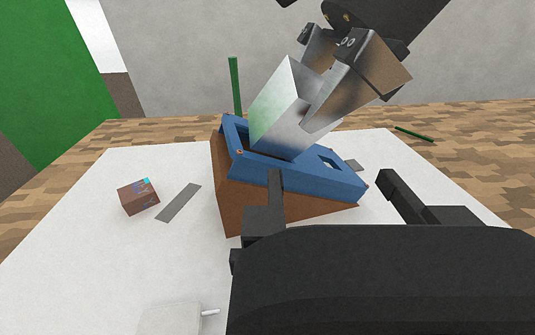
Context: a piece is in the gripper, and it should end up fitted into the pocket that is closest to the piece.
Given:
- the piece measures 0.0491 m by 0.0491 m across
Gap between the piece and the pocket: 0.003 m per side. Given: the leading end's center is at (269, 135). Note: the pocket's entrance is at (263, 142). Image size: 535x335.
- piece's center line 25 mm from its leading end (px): (284, 120)
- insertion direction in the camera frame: [-0.43, 0.78, 0.46]
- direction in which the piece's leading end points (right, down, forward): [-0.54, 0.45, 0.71]
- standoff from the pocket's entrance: 10.8 mm
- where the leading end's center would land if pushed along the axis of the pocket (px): (264, 144)
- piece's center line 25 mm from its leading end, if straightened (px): (280, 113)

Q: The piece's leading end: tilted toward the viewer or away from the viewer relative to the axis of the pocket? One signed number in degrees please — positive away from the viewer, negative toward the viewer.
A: 21

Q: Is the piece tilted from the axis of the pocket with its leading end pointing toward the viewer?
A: no

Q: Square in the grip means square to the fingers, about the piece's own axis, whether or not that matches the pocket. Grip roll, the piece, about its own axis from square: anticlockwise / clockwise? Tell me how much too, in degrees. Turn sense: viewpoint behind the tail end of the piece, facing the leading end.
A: anticlockwise, 11°

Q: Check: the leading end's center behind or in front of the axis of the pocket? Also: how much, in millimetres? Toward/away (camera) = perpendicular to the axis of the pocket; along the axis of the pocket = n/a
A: Hard to tell from this view: somewhere between 7.0 mm in front and 5.0 mm behind. A closer look or another angle would help.

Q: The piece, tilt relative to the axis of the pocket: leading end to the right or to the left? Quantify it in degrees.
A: left, 13°

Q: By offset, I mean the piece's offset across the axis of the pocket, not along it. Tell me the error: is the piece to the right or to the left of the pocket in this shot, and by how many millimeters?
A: To the right, 2.1 millimeters
